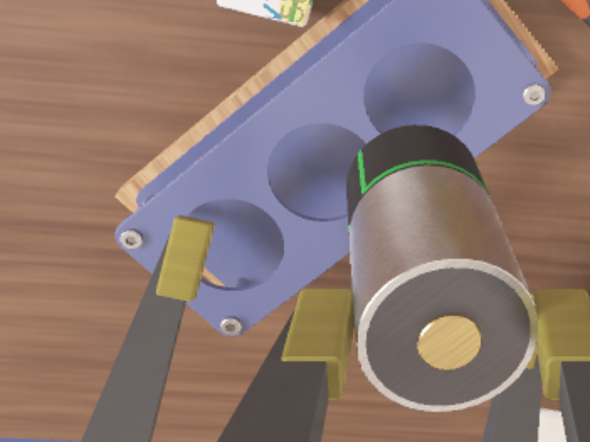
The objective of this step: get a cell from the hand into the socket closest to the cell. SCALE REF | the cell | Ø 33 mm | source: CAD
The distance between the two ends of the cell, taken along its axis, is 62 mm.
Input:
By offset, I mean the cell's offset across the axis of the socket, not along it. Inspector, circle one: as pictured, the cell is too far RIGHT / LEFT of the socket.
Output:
Left

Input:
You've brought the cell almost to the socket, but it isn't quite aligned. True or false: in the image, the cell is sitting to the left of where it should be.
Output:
True

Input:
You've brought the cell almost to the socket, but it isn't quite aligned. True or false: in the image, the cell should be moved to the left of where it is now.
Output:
False

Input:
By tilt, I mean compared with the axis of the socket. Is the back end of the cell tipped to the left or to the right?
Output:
right

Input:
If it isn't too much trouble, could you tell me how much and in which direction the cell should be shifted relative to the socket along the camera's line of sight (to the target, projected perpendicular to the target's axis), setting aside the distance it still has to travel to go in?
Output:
3.5 mm toward the camera
